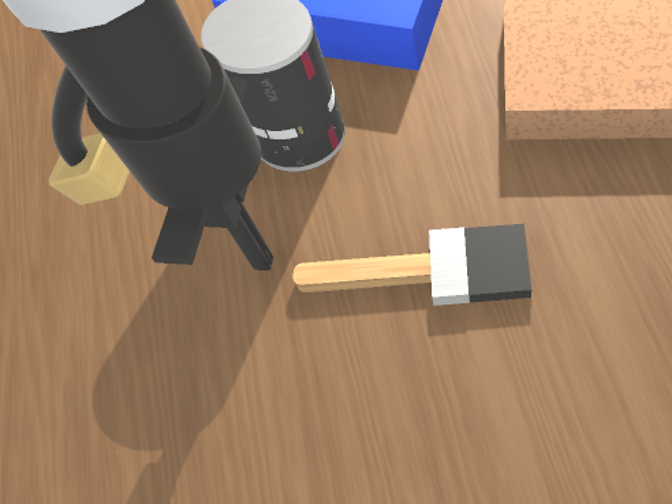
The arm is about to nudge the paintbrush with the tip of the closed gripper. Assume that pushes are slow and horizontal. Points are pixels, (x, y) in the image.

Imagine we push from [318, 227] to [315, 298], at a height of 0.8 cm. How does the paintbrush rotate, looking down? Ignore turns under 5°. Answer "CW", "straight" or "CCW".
CCW
